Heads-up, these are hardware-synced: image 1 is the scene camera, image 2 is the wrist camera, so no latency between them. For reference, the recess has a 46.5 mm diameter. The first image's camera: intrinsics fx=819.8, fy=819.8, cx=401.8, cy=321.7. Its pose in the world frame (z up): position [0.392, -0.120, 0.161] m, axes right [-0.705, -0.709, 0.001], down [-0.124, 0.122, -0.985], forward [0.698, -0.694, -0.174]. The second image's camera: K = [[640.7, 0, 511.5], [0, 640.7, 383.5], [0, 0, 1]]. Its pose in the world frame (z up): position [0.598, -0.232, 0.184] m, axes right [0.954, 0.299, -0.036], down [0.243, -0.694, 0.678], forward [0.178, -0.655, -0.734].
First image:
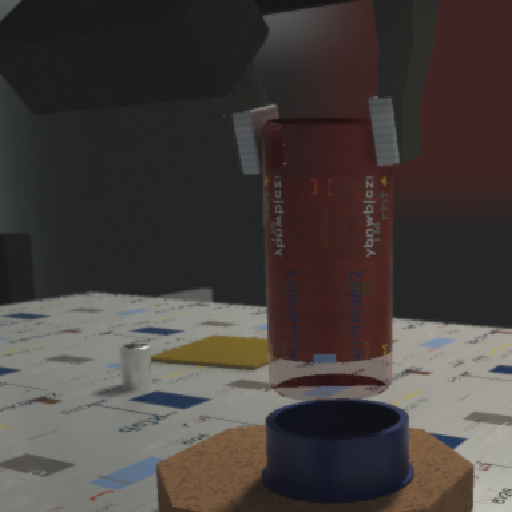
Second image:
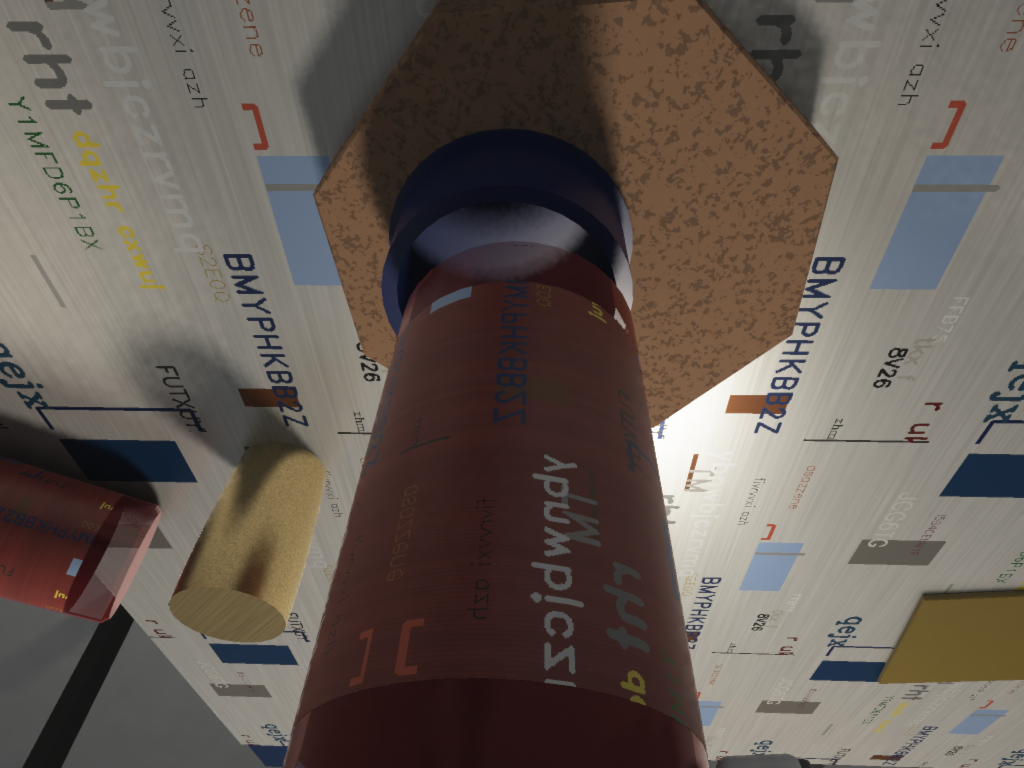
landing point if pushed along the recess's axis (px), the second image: (519, 303)
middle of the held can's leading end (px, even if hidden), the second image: (517, 337)
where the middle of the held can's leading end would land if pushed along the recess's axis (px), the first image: (331, 416)
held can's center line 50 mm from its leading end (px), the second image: (507, 557)
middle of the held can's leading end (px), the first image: (331, 386)
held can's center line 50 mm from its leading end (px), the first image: (329, 251)
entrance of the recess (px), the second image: (506, 302)
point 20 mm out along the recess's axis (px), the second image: (502, 364)
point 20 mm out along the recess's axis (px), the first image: (336, 364)
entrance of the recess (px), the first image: (337, 417)
